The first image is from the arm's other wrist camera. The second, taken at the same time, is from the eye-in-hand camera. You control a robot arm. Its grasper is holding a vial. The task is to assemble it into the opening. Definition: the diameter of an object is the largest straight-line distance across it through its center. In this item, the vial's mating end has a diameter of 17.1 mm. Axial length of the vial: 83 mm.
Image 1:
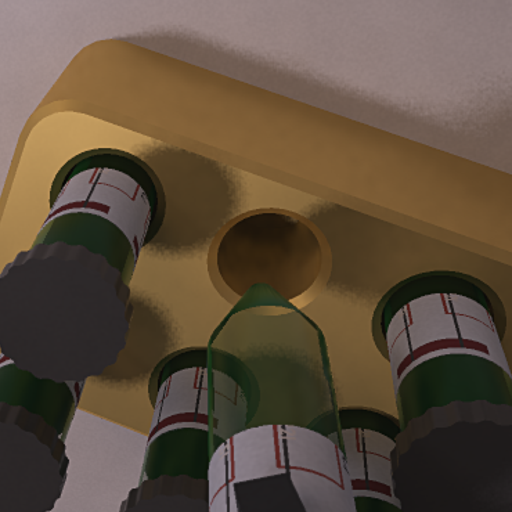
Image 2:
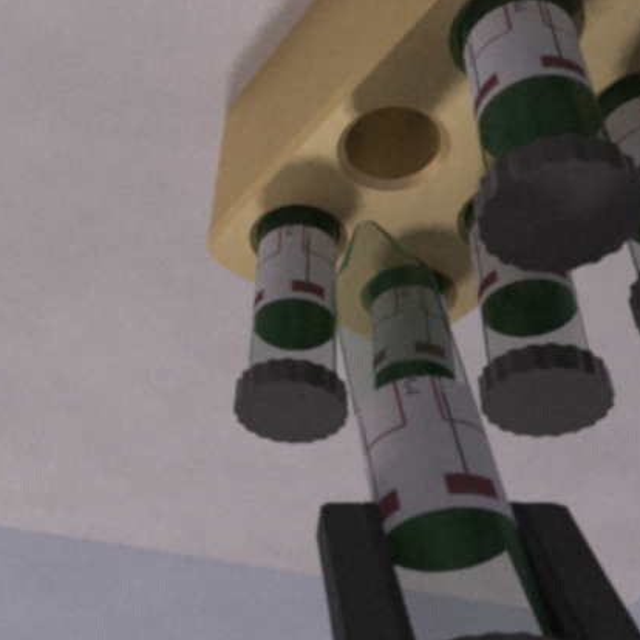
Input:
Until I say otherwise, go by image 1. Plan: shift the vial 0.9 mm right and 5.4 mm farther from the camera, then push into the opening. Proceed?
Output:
Not yet. Tilt the vial's rear end 5.1° left and 7.4° closer to the camera, pivoting on its tip. Then make that move, and push it straight in.
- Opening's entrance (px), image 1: (268, 263)
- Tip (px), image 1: (260, 293)
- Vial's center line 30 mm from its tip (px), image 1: (272, 418)
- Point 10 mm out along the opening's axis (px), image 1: (266, 287)
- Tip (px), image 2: (366, 229)
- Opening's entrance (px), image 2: (392, 150)
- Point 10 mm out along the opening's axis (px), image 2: (394, 183)
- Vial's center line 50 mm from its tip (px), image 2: (429, 467)
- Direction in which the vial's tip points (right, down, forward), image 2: [0.00, -0.71, 0.71]
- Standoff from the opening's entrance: 22.9 mm
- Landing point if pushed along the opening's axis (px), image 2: (364, 147)
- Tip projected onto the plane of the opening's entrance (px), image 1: (264, 235)
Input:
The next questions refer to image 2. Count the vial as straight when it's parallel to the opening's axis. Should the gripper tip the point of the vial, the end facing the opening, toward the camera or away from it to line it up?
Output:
Toward the camera
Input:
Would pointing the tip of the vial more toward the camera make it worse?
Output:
No
